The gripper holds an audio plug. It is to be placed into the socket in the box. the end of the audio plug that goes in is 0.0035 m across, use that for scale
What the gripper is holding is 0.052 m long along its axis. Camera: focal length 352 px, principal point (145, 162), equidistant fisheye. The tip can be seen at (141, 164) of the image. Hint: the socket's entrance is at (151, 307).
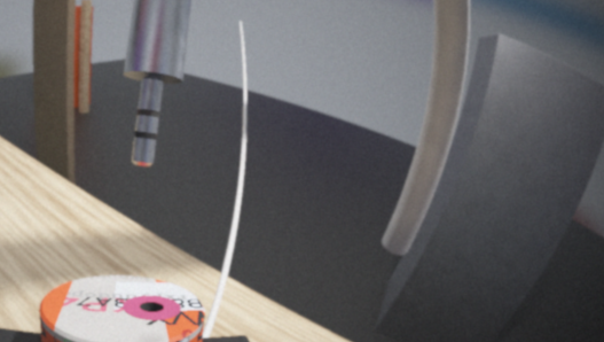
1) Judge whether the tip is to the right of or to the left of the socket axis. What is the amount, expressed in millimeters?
2.6 mm left
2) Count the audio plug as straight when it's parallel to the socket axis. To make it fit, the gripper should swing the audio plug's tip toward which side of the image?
Right
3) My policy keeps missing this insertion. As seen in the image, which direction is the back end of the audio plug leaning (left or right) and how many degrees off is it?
Right, 5 degrees
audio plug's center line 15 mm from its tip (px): (153, 71)
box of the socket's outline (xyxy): [139, 302, 164, 312]
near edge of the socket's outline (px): (151, 312)
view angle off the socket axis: 64°
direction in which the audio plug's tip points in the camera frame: [-0.13, 0.99, 0.06]
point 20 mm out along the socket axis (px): (157, 192)
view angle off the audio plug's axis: 86°
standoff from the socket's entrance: 24.3 mm
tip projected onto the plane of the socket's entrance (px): (136, 306)
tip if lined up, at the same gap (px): (158, 165)
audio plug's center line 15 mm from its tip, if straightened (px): (145, 71)
